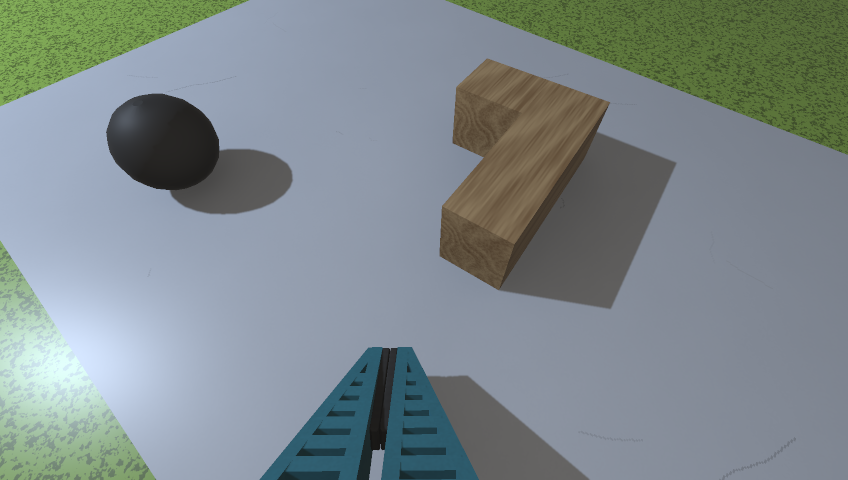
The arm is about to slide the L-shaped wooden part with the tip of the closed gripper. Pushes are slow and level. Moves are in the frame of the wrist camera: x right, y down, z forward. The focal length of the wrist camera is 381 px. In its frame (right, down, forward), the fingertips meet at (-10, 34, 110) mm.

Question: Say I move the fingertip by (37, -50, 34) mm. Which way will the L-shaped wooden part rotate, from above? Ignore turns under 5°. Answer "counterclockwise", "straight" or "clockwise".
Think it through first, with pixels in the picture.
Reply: The push goes from (390, 356) to (495, 195).
In the picture, it goes mostly up.
The center of mass is at (517, 159). Projected to the push's height, it's at (516, 164).
The push's line passes through the center of mass.
Pushing up, through the center of mass, slides it with almost no turn.
Answer: straight

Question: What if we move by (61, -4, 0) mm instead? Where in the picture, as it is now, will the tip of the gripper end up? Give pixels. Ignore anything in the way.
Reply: (600, 340)
